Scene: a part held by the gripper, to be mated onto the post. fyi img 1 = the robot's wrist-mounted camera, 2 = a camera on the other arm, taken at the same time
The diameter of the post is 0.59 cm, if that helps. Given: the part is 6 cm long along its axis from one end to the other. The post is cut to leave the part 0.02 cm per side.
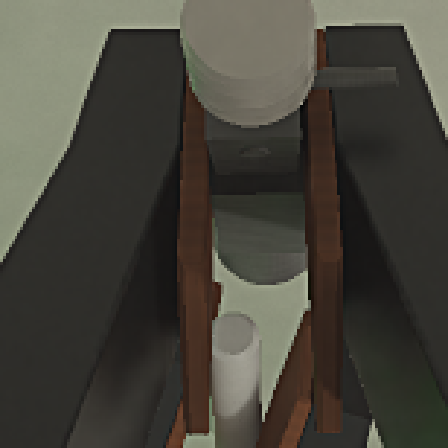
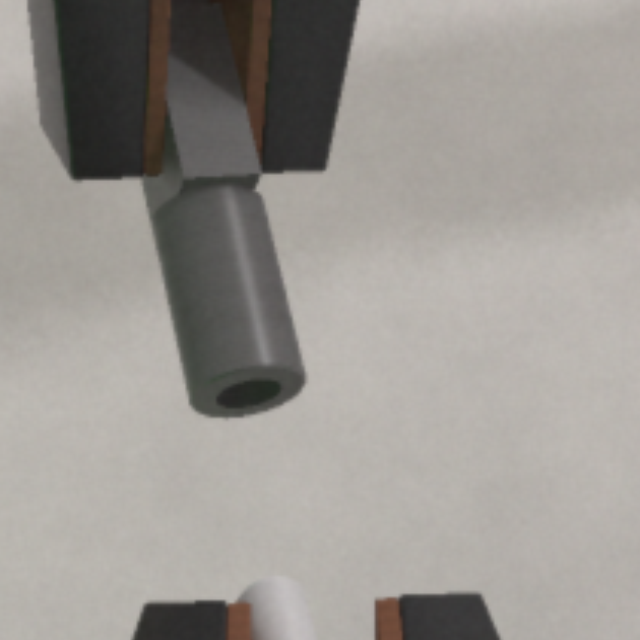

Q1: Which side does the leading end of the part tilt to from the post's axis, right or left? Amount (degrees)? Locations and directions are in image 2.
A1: 3° left
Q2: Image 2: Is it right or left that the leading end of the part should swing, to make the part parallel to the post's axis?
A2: Right
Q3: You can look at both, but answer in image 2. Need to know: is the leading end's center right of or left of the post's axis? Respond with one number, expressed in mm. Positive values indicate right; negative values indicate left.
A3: 3
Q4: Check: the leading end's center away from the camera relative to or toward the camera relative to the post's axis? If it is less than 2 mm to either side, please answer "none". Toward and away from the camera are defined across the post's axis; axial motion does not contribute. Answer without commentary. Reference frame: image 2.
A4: Away
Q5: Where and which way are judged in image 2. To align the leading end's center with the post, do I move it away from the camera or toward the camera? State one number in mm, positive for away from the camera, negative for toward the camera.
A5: -3
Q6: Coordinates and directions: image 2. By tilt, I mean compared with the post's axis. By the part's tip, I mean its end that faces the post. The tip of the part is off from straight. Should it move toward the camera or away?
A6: toward
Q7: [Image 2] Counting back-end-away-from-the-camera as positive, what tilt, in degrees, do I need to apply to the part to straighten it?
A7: 11 degrees
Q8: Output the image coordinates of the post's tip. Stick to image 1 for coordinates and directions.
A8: [233, 334]
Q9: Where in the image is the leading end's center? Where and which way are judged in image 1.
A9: [266, 231]
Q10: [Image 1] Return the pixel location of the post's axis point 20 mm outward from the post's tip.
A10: [229, 255]
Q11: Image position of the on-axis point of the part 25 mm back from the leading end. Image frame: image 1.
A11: [260, 159]
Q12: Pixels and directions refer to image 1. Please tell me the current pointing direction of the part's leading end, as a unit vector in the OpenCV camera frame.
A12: [0.03, 0.46, 0.89]
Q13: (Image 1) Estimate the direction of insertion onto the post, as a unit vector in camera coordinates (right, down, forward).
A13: [0.01, 0.63, 0.78]
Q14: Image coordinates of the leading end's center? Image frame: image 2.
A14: [248, 393]
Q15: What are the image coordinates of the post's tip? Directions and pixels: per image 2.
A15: [267, 590]
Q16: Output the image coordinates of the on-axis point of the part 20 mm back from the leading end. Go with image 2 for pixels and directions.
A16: [206, 208]
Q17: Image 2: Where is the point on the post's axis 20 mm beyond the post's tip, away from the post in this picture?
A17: [216, 402]
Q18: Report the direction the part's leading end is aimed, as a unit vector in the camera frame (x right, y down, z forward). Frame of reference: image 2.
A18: [0.22, 0.89, -0.39]
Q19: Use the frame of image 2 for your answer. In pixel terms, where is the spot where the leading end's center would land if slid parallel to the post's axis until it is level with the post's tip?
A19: [306, 596]
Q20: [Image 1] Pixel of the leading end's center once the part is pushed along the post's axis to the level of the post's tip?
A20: [267, 319]
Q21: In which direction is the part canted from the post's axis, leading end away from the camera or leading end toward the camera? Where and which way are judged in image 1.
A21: Away
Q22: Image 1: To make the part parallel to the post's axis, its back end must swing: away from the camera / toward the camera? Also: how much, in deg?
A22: 12° away
